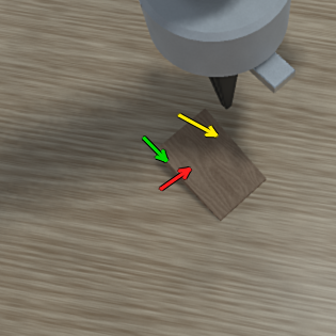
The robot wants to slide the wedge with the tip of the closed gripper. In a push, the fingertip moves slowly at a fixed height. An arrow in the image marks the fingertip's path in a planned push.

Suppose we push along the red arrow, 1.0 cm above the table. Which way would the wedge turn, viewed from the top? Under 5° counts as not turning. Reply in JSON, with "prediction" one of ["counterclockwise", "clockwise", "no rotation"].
{"prediction": "no rotation"}
